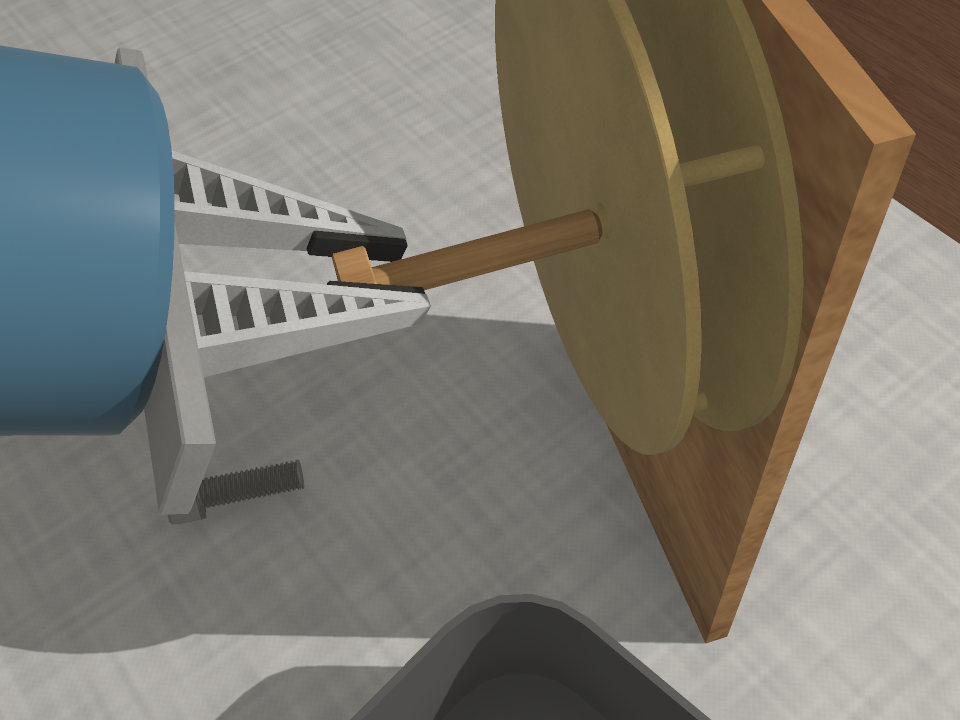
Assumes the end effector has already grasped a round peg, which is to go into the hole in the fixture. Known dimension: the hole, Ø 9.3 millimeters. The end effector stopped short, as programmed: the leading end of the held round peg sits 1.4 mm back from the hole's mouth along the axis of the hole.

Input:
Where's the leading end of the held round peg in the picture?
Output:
[598, 224]

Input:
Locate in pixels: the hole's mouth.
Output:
[603, 220]

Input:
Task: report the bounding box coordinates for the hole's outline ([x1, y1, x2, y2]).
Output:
[597, 202, 610, 239]

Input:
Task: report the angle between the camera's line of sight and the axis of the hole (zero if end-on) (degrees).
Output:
73.6

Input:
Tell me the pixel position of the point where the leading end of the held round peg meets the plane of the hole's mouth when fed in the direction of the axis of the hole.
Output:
[603, 223]

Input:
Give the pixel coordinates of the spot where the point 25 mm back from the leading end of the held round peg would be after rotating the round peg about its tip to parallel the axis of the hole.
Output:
[502, 249]

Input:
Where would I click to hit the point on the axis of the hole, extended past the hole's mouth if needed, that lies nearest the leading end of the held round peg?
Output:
[598, 222]

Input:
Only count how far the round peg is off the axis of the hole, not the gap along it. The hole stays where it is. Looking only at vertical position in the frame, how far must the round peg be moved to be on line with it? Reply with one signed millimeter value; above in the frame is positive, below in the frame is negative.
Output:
+0.6 mm

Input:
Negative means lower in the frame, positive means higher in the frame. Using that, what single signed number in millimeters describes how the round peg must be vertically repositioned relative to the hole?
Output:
+0.6 mm

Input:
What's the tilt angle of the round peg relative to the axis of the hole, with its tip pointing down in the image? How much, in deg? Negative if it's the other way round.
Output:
-0.8
